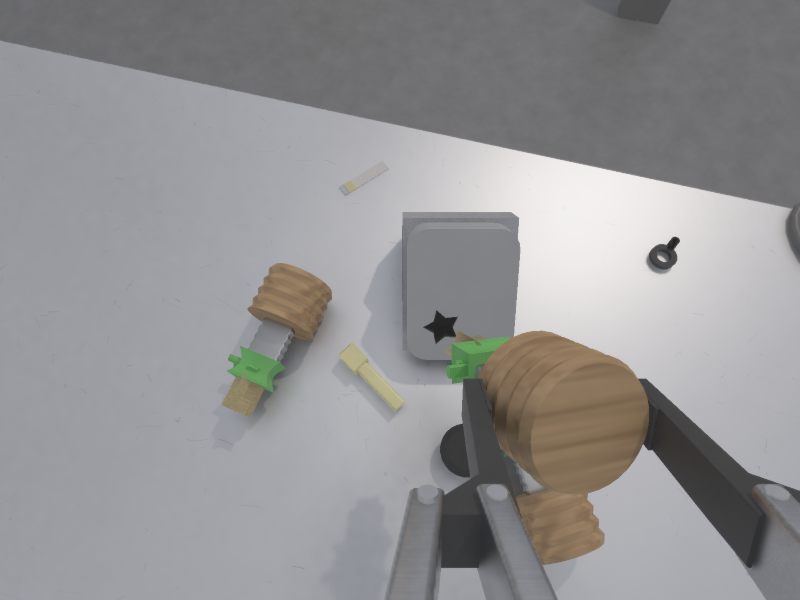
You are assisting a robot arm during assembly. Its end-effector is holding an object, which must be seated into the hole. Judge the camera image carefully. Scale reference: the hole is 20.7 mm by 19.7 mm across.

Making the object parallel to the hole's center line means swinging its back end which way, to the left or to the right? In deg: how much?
left, 19°
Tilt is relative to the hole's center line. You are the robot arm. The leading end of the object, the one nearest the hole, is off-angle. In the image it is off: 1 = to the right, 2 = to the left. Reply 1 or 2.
2
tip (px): (462, 348)
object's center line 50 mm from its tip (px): (519, 384)
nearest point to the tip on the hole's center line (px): (454, 383)
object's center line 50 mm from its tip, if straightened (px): (478, 403)
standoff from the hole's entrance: 71.9 mm
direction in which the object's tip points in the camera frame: [-0.30, -0.17, 0.94]
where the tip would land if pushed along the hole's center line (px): (448, 299)
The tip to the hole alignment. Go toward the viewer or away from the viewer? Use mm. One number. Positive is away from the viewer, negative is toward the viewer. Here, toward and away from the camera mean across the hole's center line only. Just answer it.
+16.3
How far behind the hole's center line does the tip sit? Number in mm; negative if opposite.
-16.3
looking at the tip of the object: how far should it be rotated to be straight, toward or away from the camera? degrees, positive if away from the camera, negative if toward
-3°
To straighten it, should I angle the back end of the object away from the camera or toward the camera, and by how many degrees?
Away from the camera, 3 degrees
